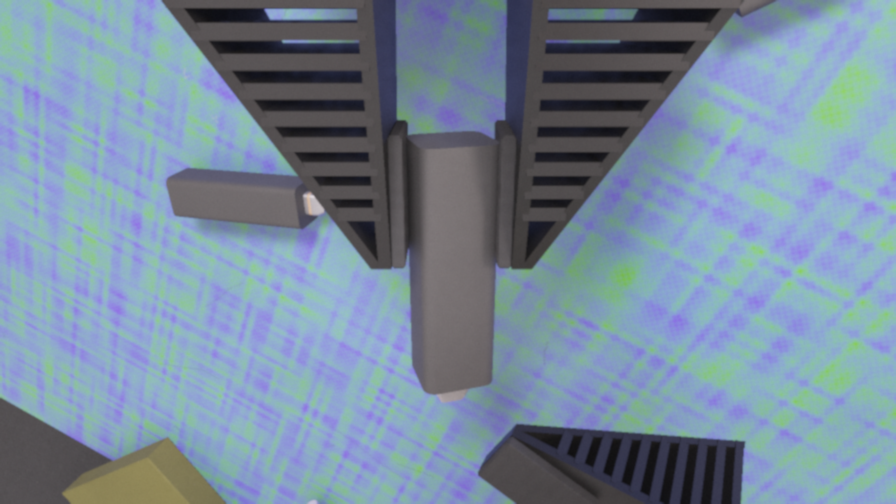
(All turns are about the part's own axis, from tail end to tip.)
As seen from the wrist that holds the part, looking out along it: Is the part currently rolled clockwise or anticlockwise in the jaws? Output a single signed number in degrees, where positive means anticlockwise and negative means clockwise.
17
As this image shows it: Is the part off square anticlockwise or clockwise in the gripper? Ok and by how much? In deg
Anticlockwise, 17 degrees
